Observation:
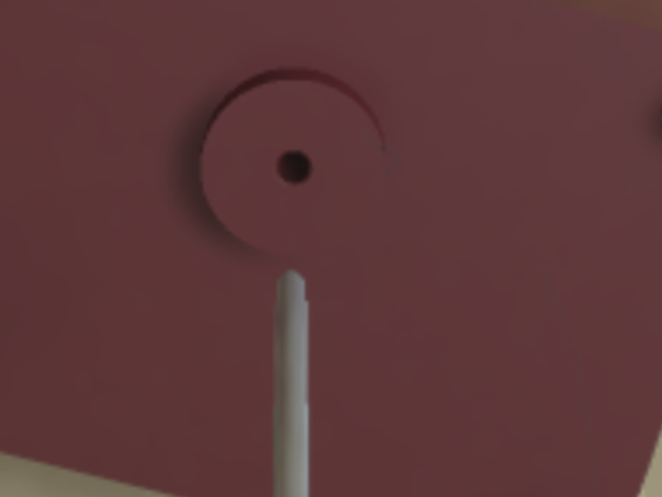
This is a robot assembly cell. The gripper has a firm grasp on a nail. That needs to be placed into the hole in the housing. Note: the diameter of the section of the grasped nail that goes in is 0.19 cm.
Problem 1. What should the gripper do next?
It's lined up and straight, so slide it straight in.
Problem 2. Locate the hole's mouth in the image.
(293, 168)
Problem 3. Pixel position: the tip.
(290, 270)
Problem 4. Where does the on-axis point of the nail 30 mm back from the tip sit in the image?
(290, 478)
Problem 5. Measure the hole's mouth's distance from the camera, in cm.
16.6 cm
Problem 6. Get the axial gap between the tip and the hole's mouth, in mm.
20 mm
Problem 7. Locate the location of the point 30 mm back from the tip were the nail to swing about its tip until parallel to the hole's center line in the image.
(290, 478)
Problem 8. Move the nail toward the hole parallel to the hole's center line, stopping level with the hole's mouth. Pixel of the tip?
(290, 171)
